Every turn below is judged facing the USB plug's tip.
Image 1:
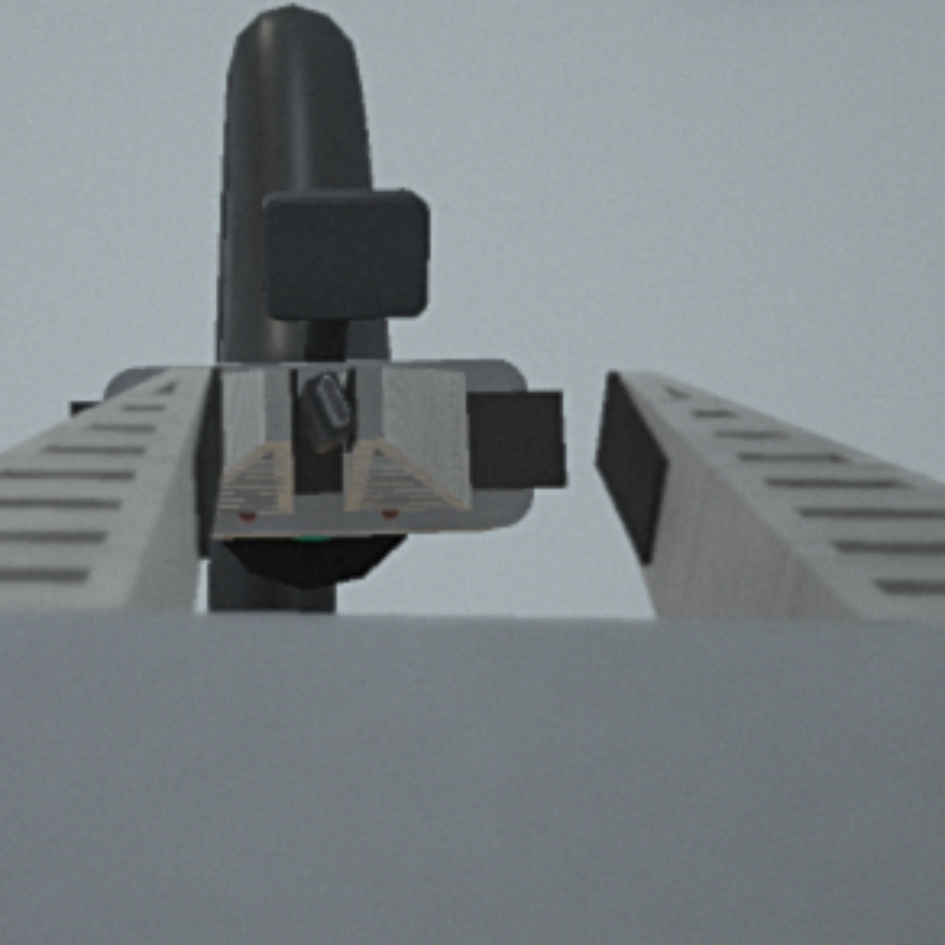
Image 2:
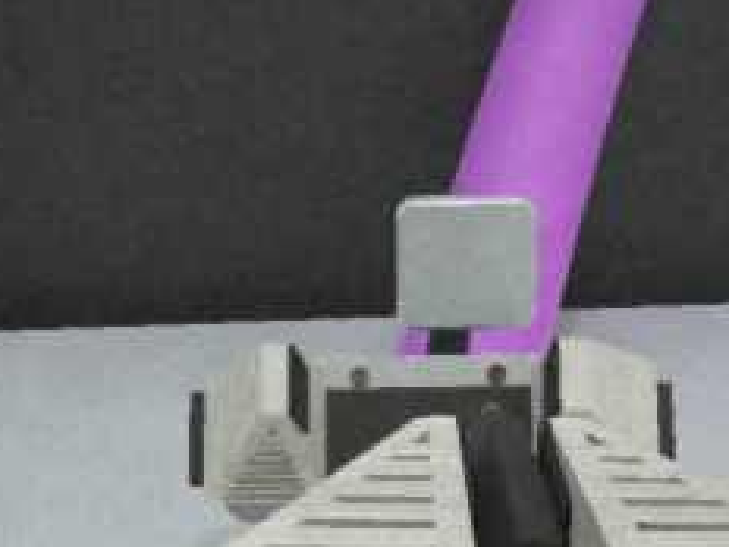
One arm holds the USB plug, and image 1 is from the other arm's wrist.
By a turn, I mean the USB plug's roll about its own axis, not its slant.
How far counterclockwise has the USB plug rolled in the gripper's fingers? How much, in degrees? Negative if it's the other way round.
23

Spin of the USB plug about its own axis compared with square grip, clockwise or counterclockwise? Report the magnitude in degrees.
Counterclockwise, 23°
